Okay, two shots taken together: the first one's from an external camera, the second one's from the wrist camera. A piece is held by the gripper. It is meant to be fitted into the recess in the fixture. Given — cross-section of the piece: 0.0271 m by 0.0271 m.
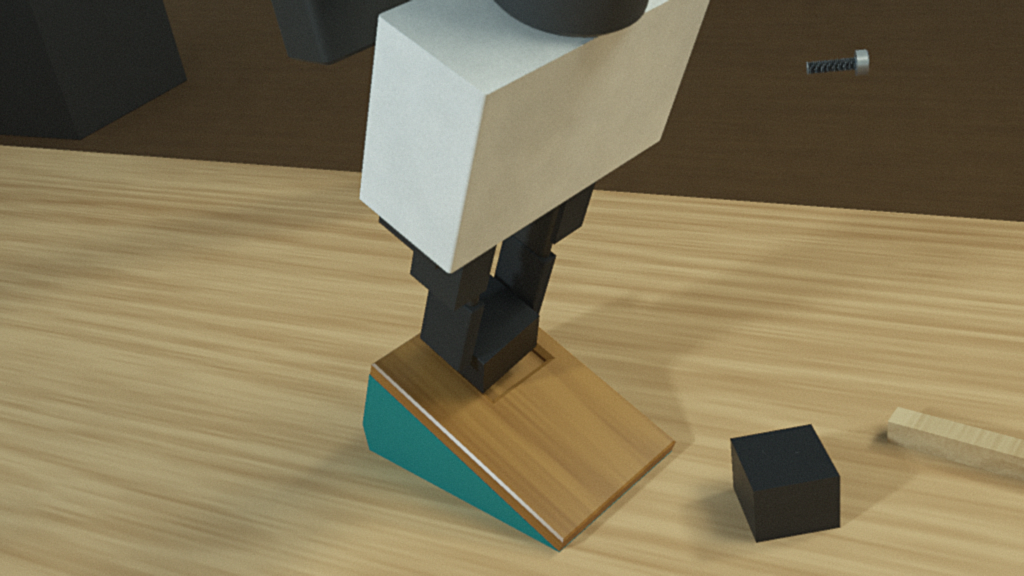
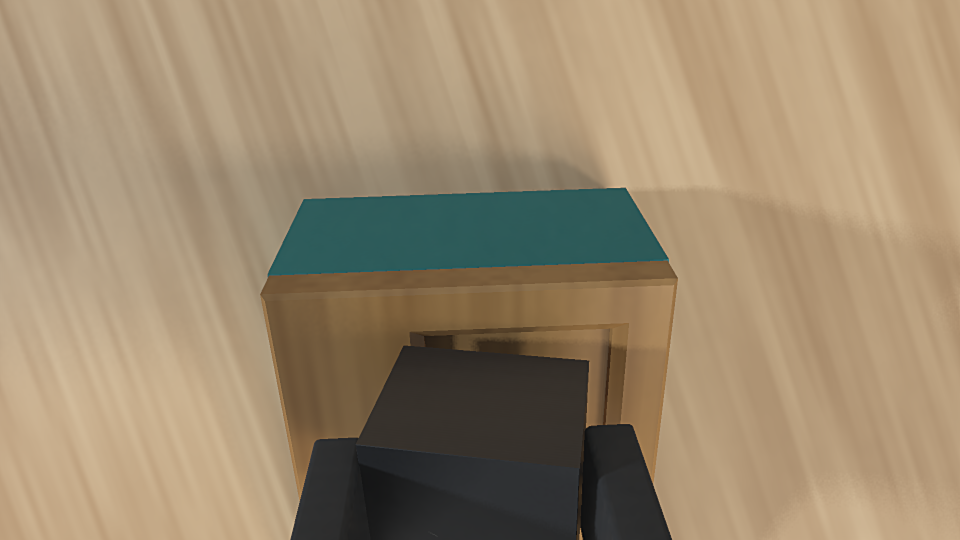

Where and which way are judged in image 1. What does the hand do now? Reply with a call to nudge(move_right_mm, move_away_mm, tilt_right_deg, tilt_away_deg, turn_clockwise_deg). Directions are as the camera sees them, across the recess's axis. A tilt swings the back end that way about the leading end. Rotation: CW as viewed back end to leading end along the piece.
nudge(3.8, 2.2, 6, 11, 1)

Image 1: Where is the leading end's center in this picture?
[483, 345]

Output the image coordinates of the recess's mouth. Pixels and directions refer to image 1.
[492, 352]

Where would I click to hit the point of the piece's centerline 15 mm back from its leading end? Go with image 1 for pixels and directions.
[483, 324]

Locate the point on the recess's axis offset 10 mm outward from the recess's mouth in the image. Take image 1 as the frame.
[497, 334]

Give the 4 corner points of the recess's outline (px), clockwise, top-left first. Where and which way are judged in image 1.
[436, 346], [491, 309], [547, 357], [493, 397]

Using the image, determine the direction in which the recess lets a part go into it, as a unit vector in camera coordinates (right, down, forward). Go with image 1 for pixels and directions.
[-0.18, 0.67, 0.72]

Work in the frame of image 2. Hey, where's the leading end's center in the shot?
[496, 425]

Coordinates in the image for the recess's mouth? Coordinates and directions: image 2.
[519, 414]

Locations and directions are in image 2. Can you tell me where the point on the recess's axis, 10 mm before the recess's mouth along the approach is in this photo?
[525, 458]

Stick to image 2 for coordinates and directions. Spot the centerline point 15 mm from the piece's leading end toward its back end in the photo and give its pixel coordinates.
[478, 498]

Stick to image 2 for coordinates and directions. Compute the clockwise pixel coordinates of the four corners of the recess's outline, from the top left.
[423, 342], [615, 334], [604, 478], [433, 486]

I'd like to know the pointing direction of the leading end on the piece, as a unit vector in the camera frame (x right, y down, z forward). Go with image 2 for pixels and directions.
[0.18, -0.48, 0.86]

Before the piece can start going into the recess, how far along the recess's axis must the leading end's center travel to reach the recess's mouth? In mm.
4.7 mm

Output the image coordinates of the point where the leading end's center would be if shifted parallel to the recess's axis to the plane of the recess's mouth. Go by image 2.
[494, 405]

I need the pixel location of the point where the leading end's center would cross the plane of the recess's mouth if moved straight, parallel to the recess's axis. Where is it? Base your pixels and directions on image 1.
[481, 354]

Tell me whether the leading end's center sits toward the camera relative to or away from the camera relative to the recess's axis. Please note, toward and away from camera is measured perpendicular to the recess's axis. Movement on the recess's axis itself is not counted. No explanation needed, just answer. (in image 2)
Toward

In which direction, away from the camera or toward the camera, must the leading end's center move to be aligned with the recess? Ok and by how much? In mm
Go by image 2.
2.3 mm away

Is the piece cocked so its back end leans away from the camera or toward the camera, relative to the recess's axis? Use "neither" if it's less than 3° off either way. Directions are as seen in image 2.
neither

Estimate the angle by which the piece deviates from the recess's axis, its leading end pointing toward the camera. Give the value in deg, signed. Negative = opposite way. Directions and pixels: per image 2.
0
